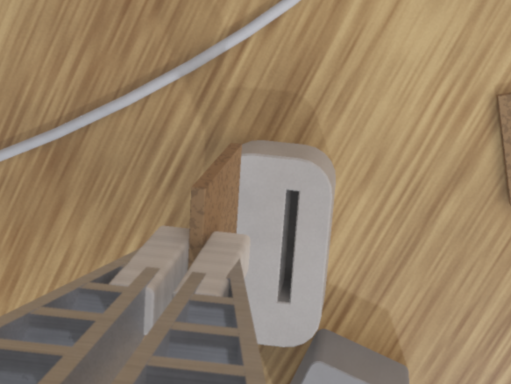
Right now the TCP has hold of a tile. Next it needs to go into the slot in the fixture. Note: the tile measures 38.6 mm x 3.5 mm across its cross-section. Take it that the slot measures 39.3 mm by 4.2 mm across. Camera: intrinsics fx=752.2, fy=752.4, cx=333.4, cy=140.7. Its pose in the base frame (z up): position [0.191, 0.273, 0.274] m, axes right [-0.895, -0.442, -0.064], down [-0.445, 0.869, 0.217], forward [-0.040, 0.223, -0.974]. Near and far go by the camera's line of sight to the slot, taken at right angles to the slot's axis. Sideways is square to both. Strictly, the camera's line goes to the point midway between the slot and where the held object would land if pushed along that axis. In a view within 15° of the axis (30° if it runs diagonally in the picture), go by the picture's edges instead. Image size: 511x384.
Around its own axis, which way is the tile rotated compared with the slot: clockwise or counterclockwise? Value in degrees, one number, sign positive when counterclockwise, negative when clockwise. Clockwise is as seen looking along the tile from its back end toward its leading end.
0

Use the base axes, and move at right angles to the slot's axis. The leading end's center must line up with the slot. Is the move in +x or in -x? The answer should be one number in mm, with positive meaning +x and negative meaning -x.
-22.0

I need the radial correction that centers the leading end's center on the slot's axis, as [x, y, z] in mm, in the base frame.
[-22.0, 10.2, 0.0]

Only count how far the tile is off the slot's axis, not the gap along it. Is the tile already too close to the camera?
Yes

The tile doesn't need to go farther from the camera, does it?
Yes, it does.

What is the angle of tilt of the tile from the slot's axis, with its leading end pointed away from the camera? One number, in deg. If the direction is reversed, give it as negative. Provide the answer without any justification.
-1

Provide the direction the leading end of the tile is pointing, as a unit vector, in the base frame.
[0.00, -0.03, -1.00]

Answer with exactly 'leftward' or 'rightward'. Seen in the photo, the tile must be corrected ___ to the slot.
rightward

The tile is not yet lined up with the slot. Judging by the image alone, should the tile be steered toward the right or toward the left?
Toward the right
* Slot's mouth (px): [287, 247]
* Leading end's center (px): [232, 203]
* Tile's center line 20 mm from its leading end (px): [218, 225]
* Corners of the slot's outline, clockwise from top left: [286, 190], [298, 191], [289, 303], [277, 301]
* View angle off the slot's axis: 22°
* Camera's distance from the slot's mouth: 25.1 cm
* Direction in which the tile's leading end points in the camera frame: [0.08, -0.24, 0.97]
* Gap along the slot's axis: 12.9 mm
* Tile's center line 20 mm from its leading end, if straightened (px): [219, 224]
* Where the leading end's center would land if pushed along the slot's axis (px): [240, 191]
